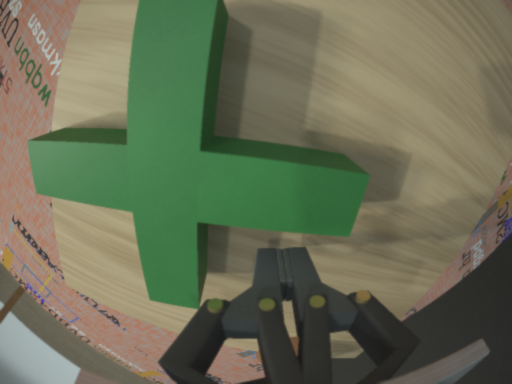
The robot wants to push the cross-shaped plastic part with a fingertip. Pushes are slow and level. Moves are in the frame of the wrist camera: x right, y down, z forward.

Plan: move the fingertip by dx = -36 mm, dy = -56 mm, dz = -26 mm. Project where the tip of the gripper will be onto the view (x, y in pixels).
[174, 102]

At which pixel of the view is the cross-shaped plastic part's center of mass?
[173, 171]

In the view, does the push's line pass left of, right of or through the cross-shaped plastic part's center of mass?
Right of it

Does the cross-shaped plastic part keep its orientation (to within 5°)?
No
